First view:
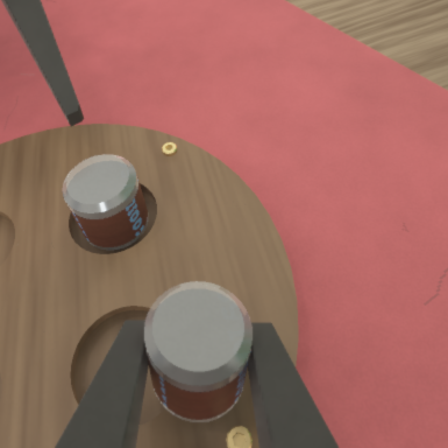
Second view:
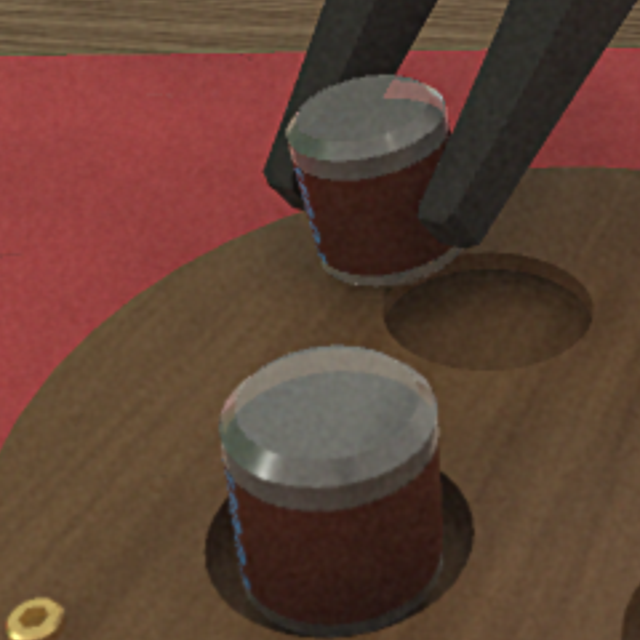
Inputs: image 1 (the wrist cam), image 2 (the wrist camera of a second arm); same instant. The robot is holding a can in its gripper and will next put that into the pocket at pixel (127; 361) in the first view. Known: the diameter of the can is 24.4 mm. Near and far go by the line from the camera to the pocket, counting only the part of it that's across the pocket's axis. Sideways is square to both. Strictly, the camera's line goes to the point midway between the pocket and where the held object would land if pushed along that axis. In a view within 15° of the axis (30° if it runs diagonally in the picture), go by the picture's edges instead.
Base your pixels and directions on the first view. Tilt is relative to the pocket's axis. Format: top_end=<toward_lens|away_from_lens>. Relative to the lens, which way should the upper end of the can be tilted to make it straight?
top_end=toward_lens
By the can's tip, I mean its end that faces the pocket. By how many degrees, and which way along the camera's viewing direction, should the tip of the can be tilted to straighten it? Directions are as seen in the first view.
3° away from the camera
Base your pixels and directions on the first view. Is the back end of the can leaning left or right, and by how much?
Right, 8°
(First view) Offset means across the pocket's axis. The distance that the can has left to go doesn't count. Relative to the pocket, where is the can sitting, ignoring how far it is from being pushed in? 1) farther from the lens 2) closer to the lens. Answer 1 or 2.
2
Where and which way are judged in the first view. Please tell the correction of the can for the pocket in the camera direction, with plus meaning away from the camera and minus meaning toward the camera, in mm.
+13.4 mm
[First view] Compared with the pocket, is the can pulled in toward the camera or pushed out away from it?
Pulled in
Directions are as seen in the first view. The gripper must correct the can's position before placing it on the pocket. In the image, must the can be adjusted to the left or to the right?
To the left
